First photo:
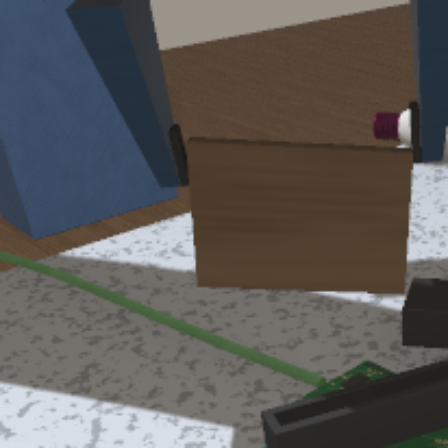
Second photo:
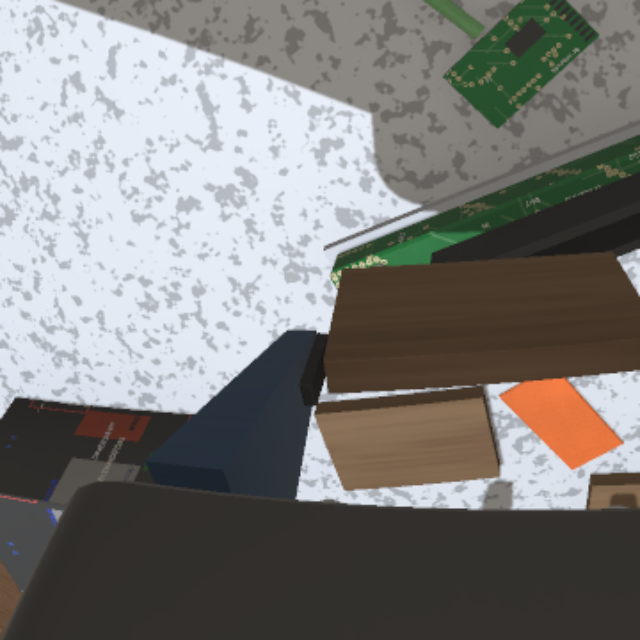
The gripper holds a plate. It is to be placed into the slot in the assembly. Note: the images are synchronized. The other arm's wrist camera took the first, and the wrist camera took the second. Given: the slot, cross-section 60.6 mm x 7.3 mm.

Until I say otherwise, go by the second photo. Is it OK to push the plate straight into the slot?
Not yet. Swing the plate's tail end 5° to the left and 6° further from the camera, pivoting on its leading end. Roll it 22° anticlockwise, as seen from its tail end. Move the plate 18 mm to the right and 15 mm further from the camera. Then push it straight in.
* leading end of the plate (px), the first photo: (302, 287)
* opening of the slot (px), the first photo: (370, 392)
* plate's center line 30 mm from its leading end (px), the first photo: (301, 181)
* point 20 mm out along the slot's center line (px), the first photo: (367, 334)
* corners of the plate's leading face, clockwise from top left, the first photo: (200, 279), (403, 286), (404, 294), (197, 287)
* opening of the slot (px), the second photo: (551, 260)
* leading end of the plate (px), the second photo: (479, 274)
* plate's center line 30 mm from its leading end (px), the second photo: (491, 341)
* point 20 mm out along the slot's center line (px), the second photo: (557, 301)
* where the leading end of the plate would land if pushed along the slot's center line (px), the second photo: (480, 214)
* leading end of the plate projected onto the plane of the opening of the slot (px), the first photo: (312, 372)

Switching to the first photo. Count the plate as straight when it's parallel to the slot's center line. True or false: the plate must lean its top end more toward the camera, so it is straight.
True

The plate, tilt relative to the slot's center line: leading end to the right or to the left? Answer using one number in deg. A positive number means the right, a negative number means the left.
-5
